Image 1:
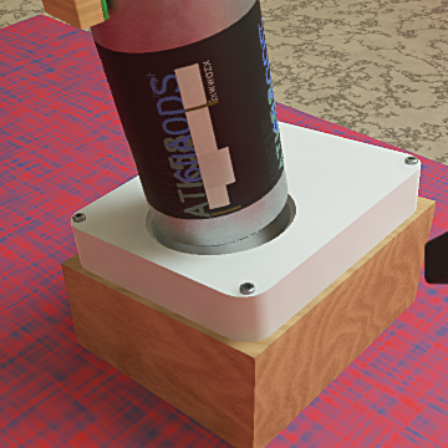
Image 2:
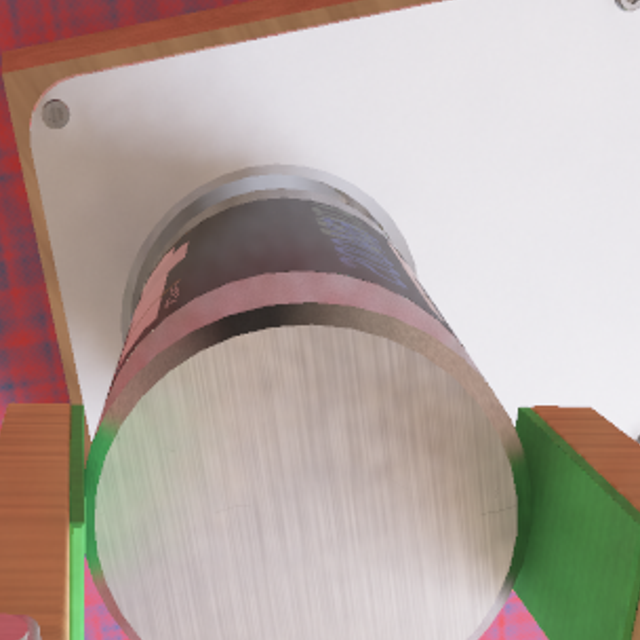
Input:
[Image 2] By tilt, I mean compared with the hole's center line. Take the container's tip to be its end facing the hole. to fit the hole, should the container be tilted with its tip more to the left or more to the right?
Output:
left
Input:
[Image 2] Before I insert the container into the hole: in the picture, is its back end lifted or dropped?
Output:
Dropped
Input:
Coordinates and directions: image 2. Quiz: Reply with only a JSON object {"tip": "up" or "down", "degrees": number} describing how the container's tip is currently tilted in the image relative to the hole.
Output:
{"tip": "up", "degrees": 2}
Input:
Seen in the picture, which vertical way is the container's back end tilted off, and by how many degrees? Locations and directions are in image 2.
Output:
Down, 2°
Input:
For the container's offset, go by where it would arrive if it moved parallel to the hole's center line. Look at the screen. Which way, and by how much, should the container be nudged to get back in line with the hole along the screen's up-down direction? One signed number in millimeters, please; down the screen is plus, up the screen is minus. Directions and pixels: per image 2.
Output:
-0.6 mm
